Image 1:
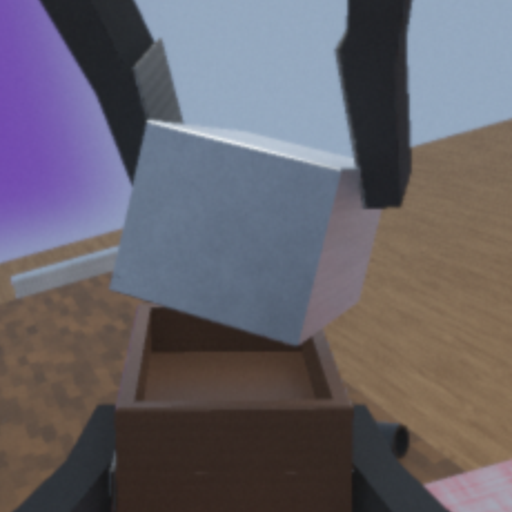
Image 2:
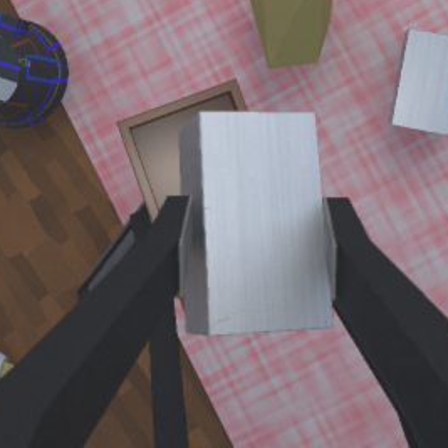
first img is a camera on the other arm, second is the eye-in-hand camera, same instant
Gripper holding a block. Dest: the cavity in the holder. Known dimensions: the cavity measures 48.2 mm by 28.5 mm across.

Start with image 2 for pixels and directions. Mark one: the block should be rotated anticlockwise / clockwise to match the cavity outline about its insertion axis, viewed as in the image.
anticlockwise
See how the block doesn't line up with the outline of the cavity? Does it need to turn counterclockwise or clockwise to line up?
counterclockwise
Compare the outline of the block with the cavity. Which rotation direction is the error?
Clockwise
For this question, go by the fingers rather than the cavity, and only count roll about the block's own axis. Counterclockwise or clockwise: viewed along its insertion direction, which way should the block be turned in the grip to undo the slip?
It should be turned clockwise in the grip.
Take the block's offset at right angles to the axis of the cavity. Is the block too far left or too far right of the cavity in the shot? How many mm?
Right, 5.6 mm
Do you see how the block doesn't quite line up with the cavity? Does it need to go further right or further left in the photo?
It needs to go further left.
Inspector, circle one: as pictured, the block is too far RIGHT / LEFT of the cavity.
Right
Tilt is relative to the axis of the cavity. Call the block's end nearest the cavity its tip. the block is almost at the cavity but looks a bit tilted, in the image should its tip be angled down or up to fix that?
its tip should be angled up.
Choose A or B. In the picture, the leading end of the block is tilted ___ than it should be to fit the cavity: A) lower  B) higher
A
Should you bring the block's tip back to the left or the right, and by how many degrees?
The right, 11°
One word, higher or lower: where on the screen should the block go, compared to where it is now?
higher
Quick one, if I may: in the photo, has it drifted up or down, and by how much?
Down, 7.3 mm
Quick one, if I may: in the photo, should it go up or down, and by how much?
Up, 7.3 mm
